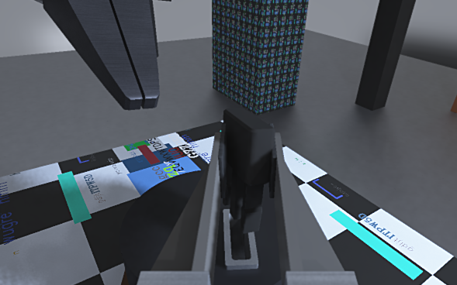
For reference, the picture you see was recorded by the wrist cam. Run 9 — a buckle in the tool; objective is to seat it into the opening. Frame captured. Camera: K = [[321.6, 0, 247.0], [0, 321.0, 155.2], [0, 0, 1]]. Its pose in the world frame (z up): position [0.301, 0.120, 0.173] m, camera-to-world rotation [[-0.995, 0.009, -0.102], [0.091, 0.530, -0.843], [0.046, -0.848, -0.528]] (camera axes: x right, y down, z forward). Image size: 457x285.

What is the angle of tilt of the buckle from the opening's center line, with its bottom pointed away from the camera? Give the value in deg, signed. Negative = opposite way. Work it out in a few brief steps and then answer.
If it were straight, the buckle would be seen about 47° from end-on
It's seen about 58° from end-on
Its upper end leans 58 - 47 = 11° away from the camera, so its bottom points towards the camera
=> -11
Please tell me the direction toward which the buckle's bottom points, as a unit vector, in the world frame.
[0.05, 0.18, -0.98]
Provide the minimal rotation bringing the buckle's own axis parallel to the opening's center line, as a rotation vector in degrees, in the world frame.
[-10, 3, 0]
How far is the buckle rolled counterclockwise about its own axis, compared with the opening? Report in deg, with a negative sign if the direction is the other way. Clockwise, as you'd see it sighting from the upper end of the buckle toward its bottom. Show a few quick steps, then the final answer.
Across its bottom, its midline runs from [231, 217] to [247, 214]
Matched to the opening, that would run from [231, 215] to [248, 215]
So it's rolled about 16° counterclockwise
=> 16
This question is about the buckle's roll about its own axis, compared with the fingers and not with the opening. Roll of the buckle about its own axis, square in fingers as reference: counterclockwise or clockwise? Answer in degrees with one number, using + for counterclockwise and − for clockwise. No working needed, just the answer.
22
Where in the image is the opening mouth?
[239, 234]
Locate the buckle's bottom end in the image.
[239, 215]
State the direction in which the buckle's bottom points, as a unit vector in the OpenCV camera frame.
[-0.08, 0.93, 0.36]
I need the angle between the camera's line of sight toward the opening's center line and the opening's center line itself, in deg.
44 deg
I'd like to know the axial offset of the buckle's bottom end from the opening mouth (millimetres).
11.8 mm
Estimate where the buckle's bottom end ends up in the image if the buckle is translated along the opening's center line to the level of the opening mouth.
[238, 233]
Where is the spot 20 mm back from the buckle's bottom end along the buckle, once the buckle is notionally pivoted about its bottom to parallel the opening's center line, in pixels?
[241, 181]
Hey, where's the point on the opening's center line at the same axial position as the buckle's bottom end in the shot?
[240, 216]
